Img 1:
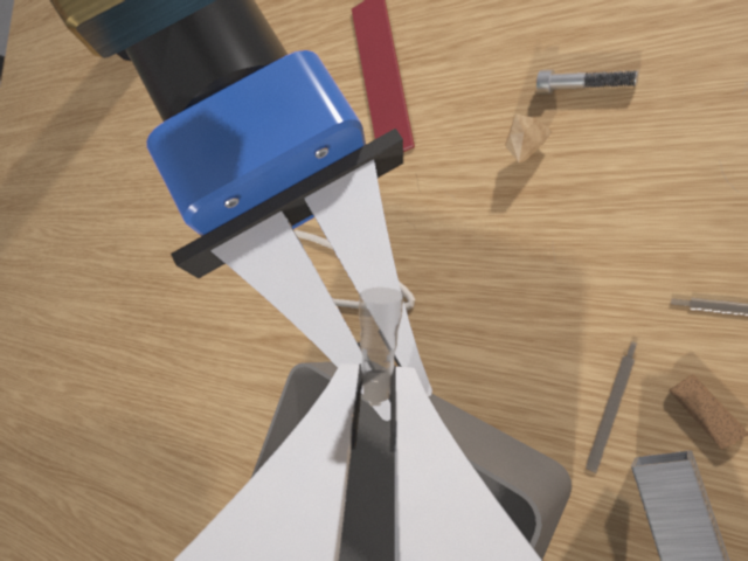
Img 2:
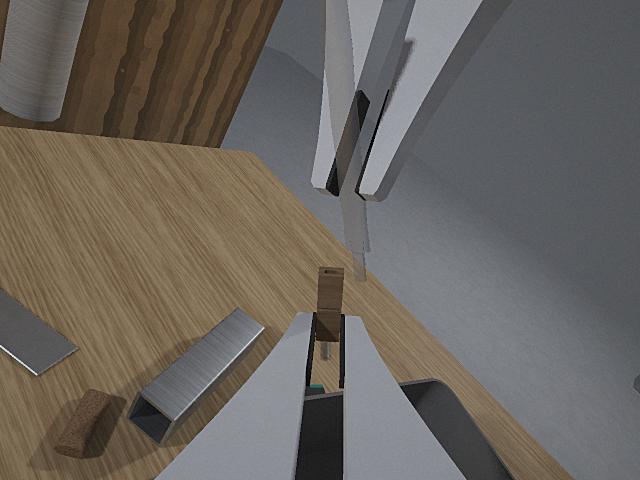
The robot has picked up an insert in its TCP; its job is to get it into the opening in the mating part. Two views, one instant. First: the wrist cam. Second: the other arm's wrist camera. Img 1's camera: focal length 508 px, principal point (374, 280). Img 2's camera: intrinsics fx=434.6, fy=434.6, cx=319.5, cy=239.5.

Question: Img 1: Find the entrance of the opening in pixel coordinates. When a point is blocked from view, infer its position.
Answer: (406, 403)
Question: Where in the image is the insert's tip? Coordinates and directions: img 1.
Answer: (375, 404)
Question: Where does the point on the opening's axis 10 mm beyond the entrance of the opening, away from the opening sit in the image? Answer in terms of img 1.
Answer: (403, 399)
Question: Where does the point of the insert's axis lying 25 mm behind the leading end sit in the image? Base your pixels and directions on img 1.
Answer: (376, 384)
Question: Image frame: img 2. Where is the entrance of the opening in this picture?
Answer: (331, 271)
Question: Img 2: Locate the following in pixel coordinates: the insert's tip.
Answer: (360, 280)
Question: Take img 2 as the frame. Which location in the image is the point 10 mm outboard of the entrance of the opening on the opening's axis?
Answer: (333, 240)
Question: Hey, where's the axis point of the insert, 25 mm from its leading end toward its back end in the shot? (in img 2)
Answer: (352, 195)
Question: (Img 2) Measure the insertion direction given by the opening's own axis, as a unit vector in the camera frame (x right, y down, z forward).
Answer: [-0.04, 0.89, 0.45]
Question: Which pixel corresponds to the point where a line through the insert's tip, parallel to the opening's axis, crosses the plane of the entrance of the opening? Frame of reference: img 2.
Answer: (360, 281)
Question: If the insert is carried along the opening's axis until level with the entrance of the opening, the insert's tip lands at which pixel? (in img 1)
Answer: (375, 404)
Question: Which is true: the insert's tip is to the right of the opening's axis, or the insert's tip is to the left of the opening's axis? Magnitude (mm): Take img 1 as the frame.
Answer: 9.2 mm left
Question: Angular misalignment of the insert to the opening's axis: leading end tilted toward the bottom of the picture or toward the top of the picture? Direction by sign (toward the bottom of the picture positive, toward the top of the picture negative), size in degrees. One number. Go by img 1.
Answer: 5.5
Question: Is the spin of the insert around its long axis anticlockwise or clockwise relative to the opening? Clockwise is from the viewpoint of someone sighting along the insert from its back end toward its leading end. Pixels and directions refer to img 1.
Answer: clockwise
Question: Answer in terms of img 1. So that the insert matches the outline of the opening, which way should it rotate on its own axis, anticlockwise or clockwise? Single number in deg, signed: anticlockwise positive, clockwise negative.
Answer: 29.7
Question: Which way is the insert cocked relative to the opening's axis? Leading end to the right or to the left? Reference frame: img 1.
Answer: left
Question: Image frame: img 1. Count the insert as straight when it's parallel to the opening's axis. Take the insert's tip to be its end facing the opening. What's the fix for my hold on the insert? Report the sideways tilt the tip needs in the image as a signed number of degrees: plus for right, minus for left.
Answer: 7.9°
